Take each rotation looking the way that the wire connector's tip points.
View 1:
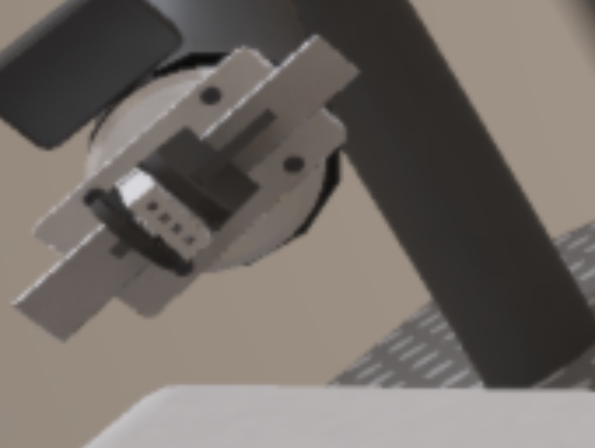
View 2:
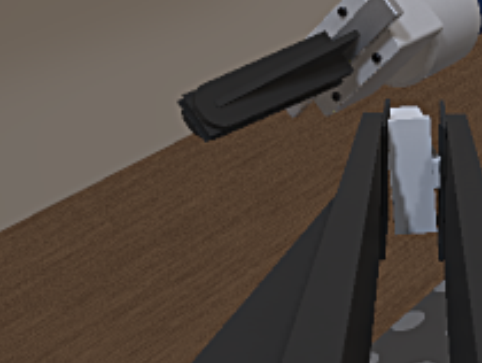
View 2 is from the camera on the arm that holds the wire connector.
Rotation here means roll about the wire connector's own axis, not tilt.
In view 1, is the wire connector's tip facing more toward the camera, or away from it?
Toward
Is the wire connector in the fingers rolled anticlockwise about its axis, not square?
Yes
